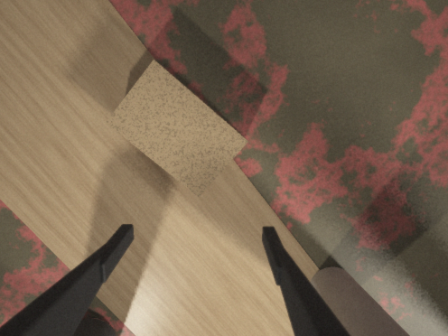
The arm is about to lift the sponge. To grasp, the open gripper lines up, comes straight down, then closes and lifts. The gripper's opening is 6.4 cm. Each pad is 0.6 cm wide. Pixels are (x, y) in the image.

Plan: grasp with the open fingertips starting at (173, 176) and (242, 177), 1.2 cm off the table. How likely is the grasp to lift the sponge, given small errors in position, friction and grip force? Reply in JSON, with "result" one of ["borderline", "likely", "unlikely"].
{"result": "unlikely"}
